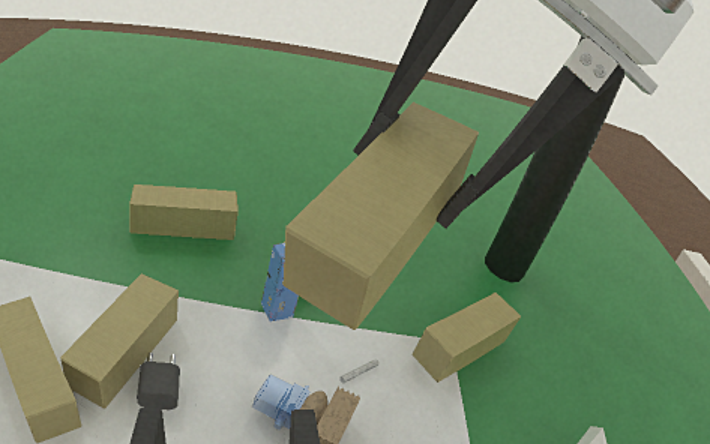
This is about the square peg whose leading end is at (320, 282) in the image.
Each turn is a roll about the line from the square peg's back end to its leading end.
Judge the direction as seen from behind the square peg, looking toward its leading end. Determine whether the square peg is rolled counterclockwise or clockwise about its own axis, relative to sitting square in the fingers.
Clockwise
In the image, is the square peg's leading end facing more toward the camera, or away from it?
Toward
